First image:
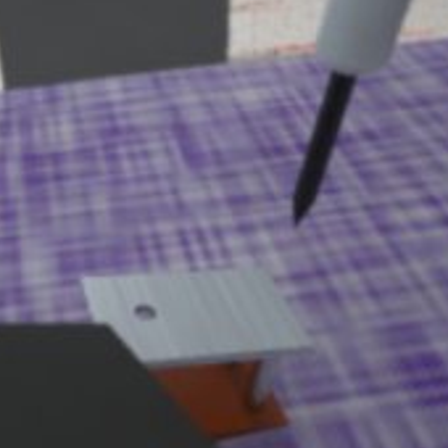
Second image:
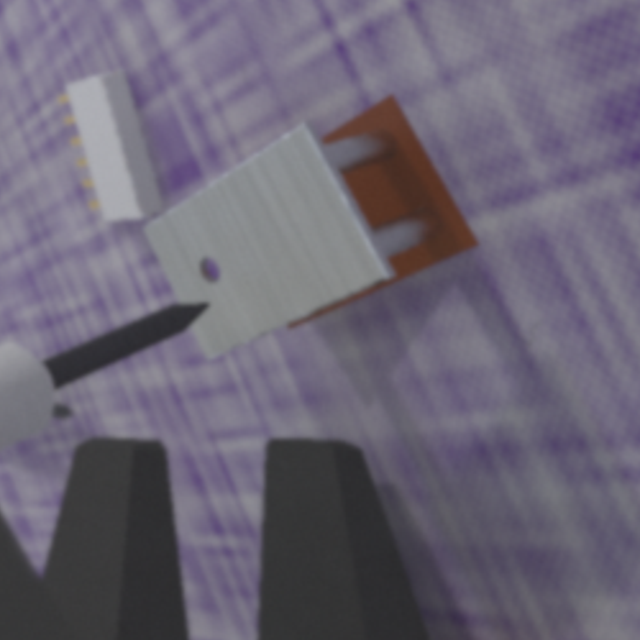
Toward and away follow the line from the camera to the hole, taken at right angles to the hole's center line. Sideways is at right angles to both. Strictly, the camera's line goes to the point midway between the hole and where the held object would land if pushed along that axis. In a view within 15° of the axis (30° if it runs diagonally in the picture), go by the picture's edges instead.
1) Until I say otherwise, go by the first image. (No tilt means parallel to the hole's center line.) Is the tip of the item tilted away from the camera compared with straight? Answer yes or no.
yes
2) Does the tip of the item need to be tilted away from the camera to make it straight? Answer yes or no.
no
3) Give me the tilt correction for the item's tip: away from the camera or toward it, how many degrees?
Toward the camera, 3°
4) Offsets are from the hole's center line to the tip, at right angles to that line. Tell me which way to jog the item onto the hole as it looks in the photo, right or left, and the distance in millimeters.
Left, 22 millimeters
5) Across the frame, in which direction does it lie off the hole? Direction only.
right
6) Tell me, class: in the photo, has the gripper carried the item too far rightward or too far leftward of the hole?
It has carried it too far rightward.
